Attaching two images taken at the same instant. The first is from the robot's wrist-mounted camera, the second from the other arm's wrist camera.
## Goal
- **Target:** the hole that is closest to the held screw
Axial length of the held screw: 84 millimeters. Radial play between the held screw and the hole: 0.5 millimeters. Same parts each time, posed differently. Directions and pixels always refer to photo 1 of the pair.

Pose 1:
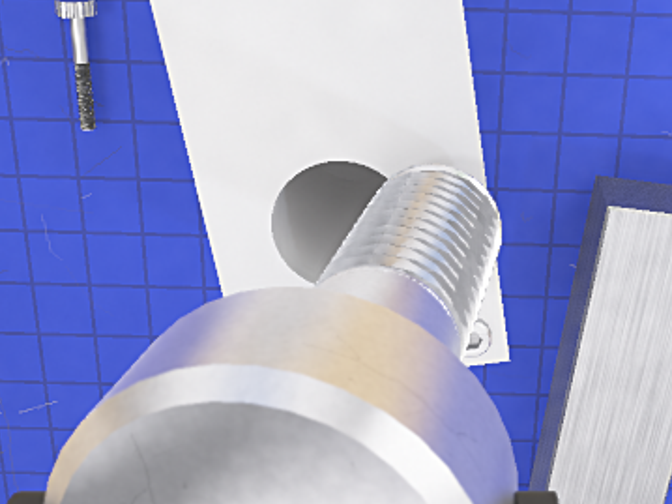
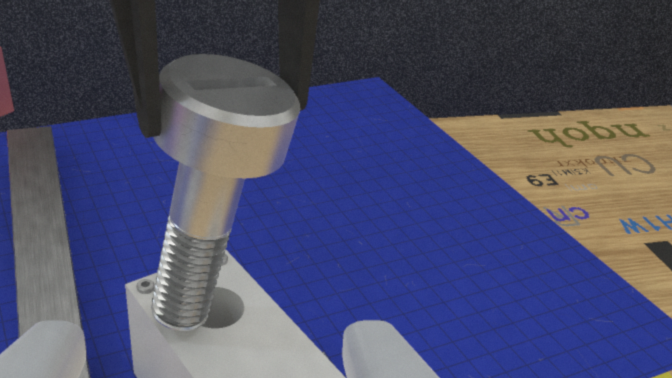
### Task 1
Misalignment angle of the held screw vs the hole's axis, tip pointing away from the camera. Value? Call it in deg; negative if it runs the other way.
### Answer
2

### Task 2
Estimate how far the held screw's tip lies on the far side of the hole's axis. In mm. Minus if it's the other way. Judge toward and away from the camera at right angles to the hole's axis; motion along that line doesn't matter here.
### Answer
-3

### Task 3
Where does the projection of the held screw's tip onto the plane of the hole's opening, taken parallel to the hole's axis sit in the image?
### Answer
(436, 213)

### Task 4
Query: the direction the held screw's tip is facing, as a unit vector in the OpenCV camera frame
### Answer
[0.18, -0.38, 0.91]

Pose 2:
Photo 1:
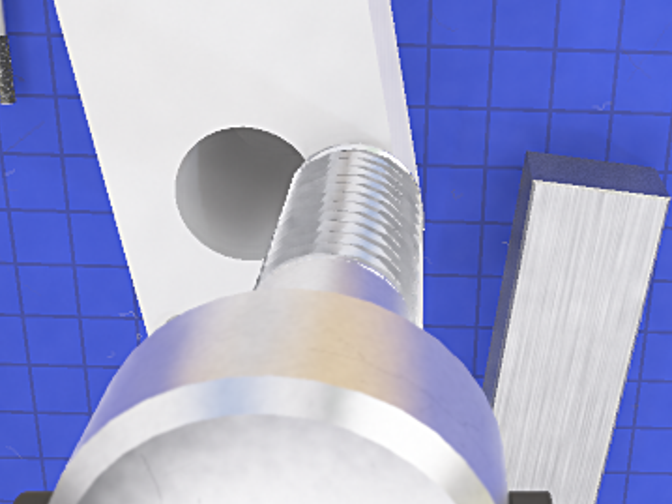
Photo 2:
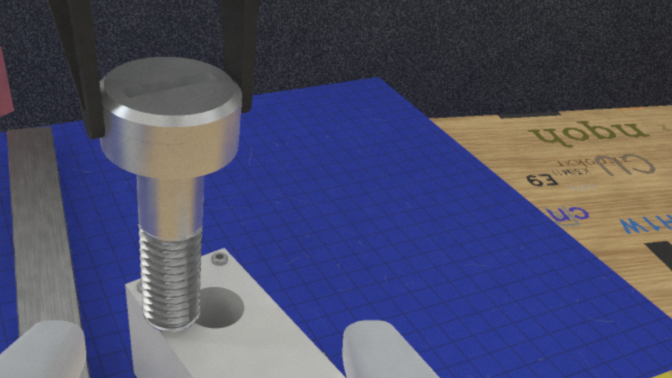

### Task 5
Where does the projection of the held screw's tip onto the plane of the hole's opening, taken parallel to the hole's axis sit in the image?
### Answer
(356, 198)

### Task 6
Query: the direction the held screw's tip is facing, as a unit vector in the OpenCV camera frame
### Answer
[0.02, -0.42, 0.91]

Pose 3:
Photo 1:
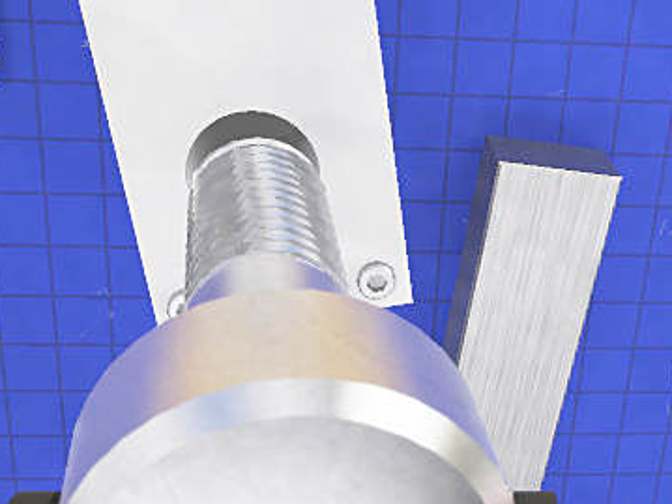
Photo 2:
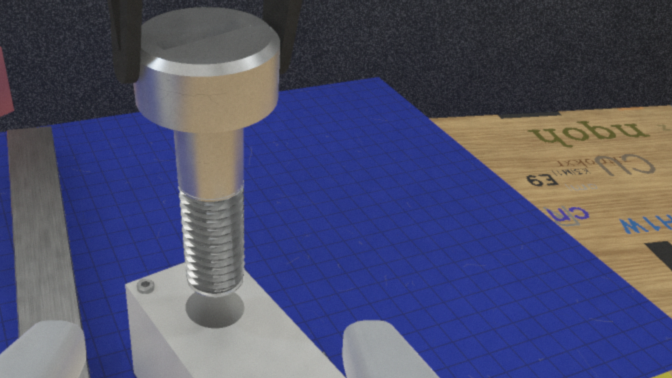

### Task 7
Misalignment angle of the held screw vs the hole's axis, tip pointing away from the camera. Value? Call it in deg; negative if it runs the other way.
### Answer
0

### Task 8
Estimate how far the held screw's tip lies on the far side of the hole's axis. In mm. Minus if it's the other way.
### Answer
-2

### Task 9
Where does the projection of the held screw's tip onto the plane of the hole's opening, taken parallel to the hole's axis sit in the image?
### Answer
(259, 161)

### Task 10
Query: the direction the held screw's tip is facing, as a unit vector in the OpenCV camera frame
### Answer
[-0.16, -0.43, 0.89]

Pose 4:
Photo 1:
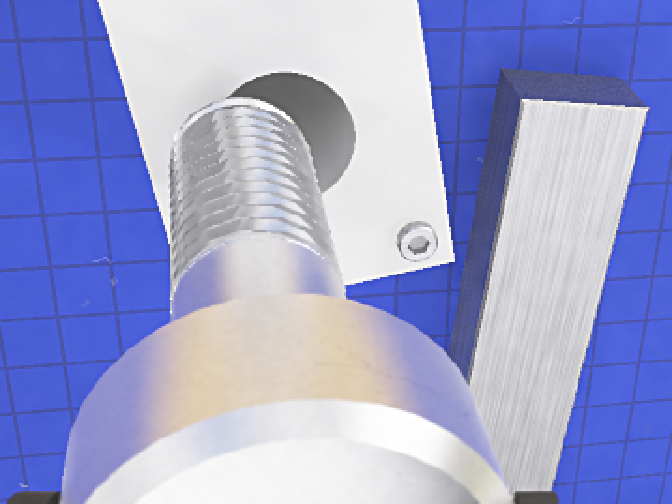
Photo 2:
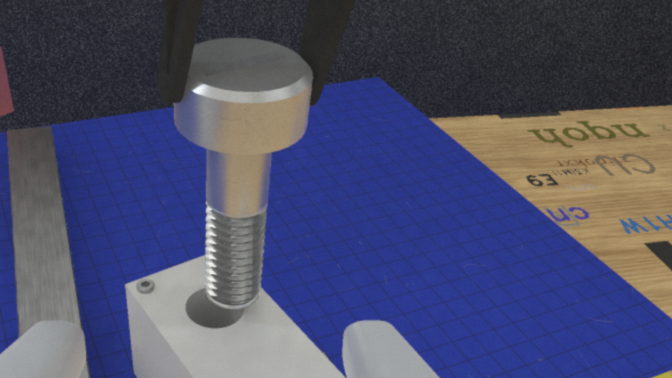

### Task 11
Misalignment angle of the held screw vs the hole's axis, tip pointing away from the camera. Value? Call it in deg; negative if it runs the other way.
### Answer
0

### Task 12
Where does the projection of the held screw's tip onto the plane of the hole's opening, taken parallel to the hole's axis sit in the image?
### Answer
(238, 144)

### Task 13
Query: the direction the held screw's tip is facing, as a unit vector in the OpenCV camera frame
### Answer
[-0.19, -0.51, 0.84]
